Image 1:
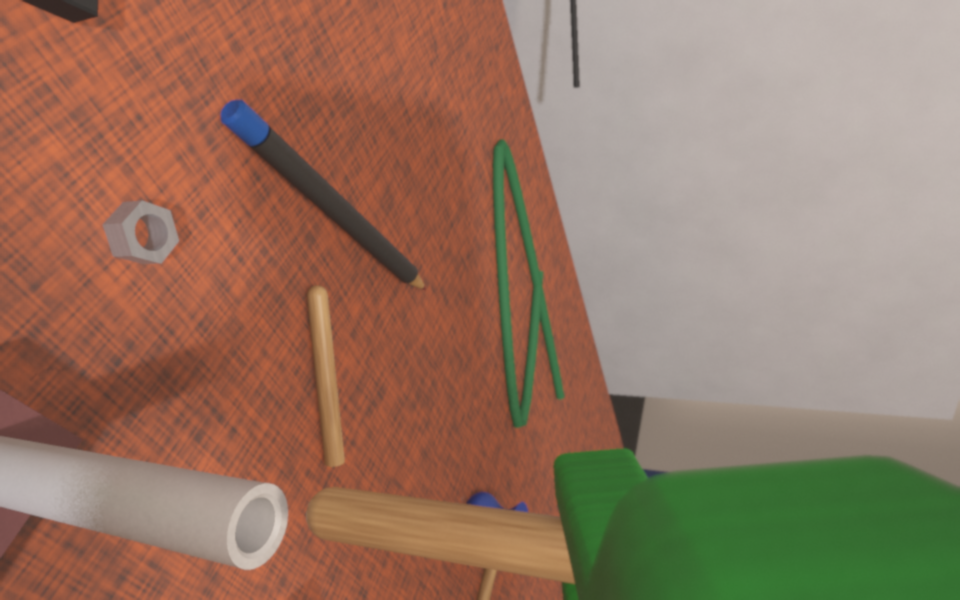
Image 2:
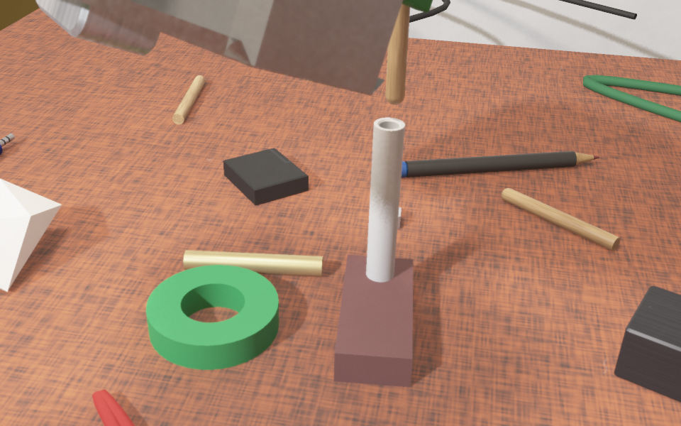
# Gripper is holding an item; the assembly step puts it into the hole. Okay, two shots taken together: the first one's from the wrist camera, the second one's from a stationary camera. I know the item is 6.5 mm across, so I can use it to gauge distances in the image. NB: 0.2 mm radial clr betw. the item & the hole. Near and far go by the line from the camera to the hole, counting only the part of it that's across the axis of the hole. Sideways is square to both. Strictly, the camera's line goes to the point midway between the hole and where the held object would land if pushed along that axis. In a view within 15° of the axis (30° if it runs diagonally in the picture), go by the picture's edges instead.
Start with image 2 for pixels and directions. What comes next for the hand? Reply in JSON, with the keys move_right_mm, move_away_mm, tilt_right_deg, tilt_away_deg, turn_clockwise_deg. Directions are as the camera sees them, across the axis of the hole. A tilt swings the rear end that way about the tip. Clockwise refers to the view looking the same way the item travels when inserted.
{"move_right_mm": -1.4, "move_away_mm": -3.6, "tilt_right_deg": 1, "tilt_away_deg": -2, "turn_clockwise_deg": 0}

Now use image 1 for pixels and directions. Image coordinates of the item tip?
(312, 510)

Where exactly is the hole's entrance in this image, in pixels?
(259, 525)

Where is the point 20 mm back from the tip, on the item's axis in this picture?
(447, 531)

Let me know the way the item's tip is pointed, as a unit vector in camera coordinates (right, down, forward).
[-0.91, 0.02, 0.41]

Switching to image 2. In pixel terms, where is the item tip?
(394, 104)

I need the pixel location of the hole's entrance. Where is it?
(389, 124)

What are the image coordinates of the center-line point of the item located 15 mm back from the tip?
(397, 61)

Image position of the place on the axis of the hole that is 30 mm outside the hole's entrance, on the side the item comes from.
(394, 38)

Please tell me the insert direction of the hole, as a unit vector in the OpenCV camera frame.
[-0.02, 0.85, 0.52]

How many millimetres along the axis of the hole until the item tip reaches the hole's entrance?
5.9 mm

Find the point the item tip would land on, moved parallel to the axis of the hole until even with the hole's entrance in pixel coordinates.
(393, 119)

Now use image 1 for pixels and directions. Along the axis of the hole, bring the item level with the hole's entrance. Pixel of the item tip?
(277, 503)
